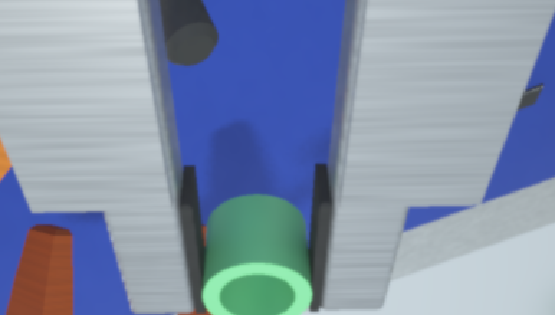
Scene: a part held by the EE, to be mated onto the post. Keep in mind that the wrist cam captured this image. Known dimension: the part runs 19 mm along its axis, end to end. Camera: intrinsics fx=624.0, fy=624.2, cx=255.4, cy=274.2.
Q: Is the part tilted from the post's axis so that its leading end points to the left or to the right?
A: right
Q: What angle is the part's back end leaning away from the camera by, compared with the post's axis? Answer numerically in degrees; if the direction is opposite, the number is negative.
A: -24
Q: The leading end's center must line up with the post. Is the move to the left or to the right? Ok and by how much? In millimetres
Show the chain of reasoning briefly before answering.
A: Leading end at (256, 229), post at (194, 51)
Gap along the axis ≈ 49.3 mm
Pushed straight on, it lands at (177, 58)
Its miss has a component of 18.6 px to the left
Scale that way ≈ 4.07 px/mm
Offset = 18.6 / 4.07 = 4.6 mm
=> right, 4.6 mm
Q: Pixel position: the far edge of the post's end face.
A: (200, 62)
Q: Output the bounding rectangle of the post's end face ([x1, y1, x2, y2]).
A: [175, 35, 214, 65]
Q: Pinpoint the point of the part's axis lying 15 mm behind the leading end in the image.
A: (257, 282)
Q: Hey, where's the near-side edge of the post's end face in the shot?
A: (189, 38)
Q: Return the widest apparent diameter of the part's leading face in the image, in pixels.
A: 99 px
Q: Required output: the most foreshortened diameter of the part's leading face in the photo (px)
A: 67 px
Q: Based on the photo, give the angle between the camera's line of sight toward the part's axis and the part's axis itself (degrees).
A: 48°
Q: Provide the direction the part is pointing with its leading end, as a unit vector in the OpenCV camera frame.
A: [-0.01, -0.79, 0.62]
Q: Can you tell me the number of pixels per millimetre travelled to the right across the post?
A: 4.1
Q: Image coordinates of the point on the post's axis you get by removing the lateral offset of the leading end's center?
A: (274, 220)
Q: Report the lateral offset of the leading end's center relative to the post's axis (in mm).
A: 4.6 mm
